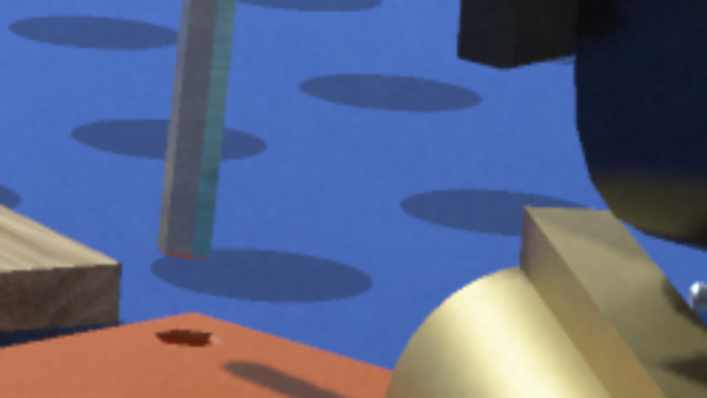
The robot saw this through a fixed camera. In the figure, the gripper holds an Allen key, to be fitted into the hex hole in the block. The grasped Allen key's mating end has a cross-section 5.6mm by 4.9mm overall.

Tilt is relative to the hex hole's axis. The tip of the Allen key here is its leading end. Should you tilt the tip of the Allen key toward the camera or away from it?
away

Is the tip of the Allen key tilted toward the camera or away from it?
toward

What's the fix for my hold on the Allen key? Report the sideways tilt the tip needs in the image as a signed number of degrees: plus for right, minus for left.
2°

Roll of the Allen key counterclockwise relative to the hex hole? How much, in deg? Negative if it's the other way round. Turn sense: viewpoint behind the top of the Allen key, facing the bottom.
1
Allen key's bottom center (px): (183, 255)
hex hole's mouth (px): (188, 338)
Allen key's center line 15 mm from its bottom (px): (198, 108)
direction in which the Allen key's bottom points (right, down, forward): [-0.10, 0.99, 0.11]
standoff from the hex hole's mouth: 8.6 mm
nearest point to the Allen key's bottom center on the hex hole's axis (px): (194, 256)
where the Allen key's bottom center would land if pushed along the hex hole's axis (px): (177, 337)
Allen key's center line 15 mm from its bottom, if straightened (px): (193, 110)
